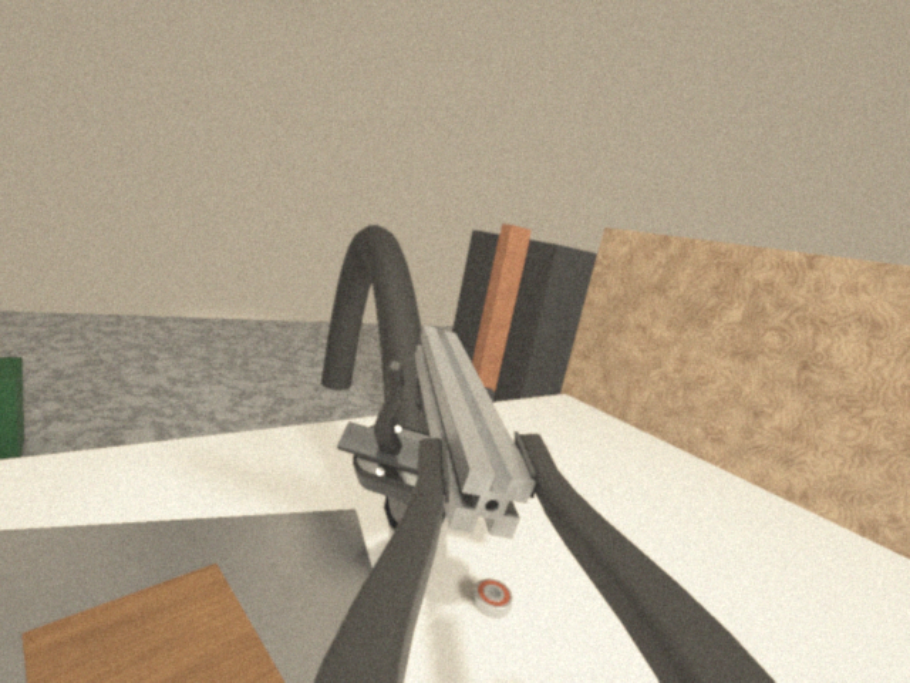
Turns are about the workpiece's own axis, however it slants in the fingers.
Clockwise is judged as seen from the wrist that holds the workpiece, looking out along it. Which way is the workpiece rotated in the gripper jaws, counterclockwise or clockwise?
Clockwise
